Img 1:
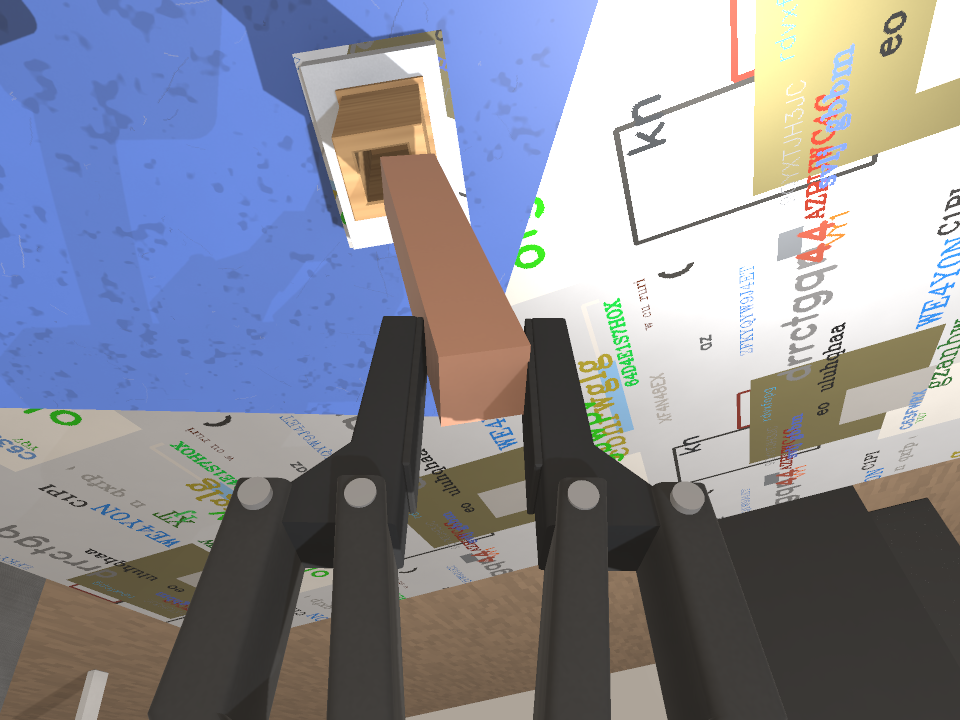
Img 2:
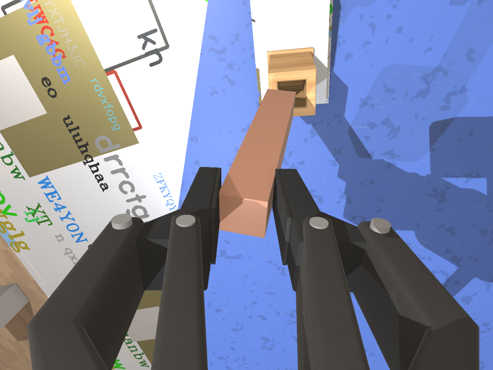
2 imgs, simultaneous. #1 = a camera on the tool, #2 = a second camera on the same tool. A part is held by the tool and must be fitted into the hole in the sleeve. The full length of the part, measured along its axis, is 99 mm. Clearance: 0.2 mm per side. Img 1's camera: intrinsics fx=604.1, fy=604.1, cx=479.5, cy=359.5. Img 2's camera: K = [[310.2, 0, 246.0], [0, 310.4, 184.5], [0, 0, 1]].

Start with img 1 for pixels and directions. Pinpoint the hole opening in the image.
(386, 174)
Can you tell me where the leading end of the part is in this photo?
(409, 181)
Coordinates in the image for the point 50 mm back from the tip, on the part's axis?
(437, 258)
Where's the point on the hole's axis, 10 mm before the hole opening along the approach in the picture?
(386, 187)
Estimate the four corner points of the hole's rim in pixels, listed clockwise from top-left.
(354, 153), (407, 144), (417, 195), (367, 203)
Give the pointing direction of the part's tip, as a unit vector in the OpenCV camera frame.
[-0.23, -0.60, 0.77]
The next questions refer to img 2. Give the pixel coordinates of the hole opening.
(292, 95)
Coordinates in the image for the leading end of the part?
(280, 104)
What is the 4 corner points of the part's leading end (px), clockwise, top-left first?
(267, 88), (296, 91), (292, 118), (265, 115)
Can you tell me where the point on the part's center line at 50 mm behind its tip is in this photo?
(266, 145)
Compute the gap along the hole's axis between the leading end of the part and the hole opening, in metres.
0.0107 m
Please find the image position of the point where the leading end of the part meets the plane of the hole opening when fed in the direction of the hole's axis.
(280, 97)
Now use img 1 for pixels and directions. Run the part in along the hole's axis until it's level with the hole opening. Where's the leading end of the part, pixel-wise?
(408, 168)
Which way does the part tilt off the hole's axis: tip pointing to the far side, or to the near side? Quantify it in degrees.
far side, 1.7°
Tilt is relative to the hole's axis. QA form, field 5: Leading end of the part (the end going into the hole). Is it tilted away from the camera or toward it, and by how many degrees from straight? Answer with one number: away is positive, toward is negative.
1.7°
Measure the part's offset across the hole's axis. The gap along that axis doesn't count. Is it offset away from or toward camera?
Toward
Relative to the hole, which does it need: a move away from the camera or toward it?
away
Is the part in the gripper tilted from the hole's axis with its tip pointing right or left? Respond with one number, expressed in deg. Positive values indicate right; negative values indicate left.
-7.1
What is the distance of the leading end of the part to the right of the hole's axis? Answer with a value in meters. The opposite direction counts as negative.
0.0069
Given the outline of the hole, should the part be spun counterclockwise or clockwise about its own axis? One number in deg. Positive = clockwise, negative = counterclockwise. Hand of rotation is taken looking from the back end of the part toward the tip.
-8.2
